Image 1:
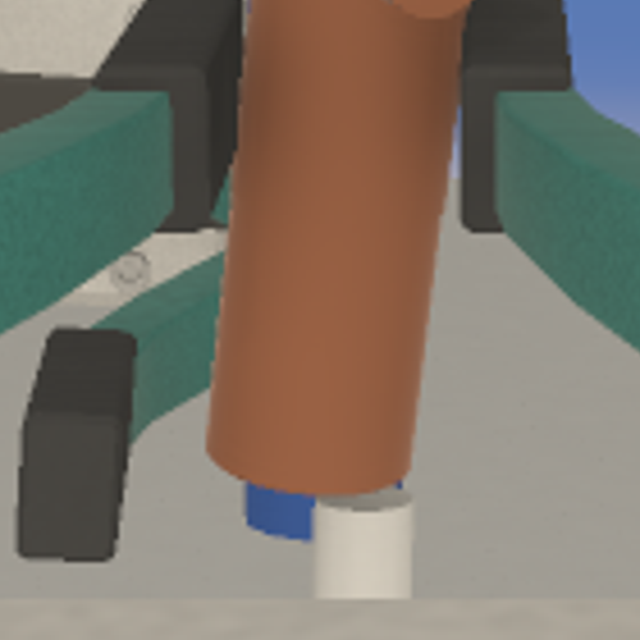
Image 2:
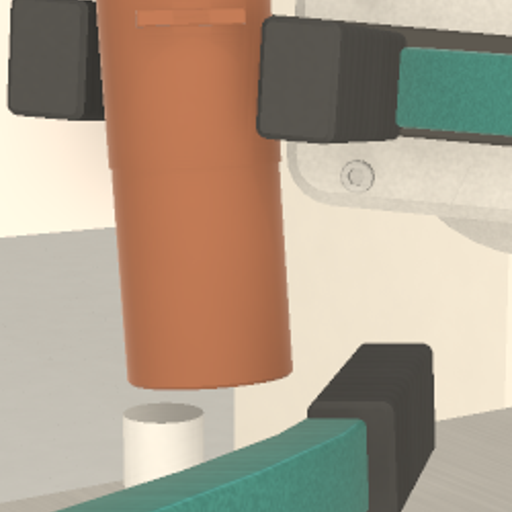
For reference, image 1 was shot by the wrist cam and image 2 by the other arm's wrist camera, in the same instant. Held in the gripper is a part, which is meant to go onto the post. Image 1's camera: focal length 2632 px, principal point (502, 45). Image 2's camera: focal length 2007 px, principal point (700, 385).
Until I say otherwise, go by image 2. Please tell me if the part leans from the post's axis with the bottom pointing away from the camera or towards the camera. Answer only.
towards
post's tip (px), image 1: (364, 497)
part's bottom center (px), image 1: (308, 458)
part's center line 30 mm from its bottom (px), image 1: (356, 37)
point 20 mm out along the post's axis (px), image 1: (370, 215)
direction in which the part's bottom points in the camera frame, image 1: [-0.12, 0.97, 0.20]
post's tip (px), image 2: (163, 412)
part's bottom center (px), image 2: (211, 378)
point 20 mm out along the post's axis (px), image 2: (159, 189)
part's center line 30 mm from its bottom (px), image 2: (186, 36)
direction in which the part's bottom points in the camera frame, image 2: [0.03, 0.99, 0.15]
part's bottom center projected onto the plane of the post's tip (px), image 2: (211, 411)
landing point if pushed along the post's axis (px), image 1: (307, 501)
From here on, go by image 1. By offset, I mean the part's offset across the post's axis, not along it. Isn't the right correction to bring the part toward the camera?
No
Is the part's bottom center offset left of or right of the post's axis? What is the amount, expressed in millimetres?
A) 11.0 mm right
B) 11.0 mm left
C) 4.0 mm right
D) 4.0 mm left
D
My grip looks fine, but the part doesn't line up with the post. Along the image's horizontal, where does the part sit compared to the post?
To the left of it.
